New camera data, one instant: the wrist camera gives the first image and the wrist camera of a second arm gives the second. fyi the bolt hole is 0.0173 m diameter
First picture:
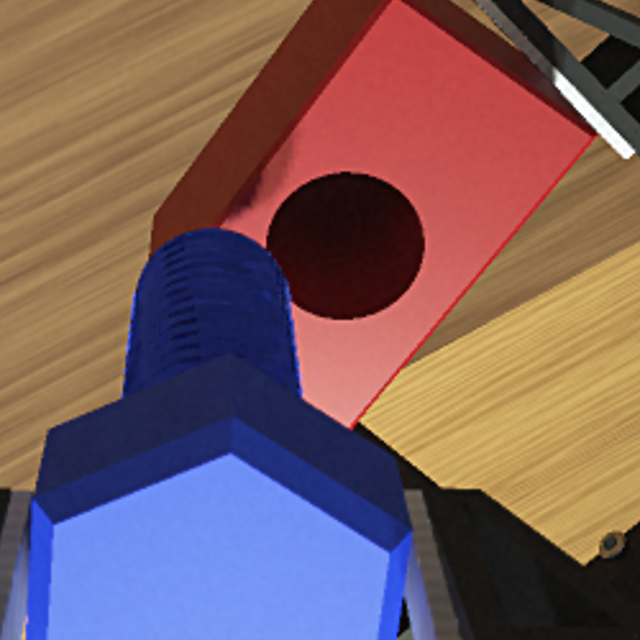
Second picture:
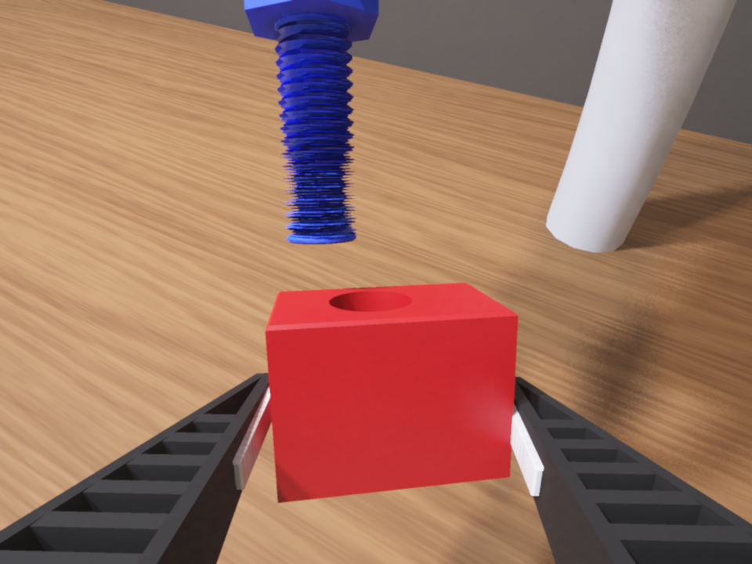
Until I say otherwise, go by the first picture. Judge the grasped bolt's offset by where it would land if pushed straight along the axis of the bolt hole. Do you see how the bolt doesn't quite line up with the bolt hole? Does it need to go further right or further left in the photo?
It needs to go further right.
